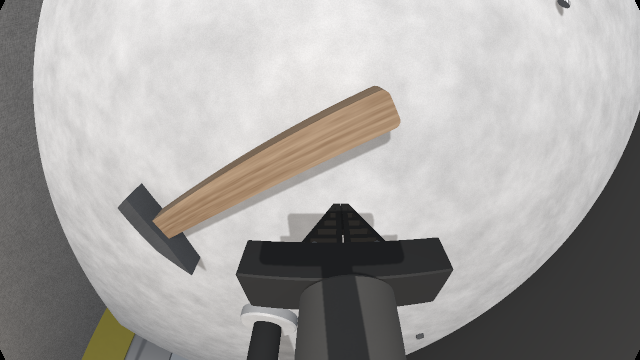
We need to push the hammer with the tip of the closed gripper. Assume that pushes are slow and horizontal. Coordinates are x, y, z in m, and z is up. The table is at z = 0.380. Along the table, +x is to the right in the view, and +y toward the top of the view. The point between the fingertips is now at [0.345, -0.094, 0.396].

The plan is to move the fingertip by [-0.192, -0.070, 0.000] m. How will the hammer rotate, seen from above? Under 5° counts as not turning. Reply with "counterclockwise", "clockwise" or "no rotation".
clockwise
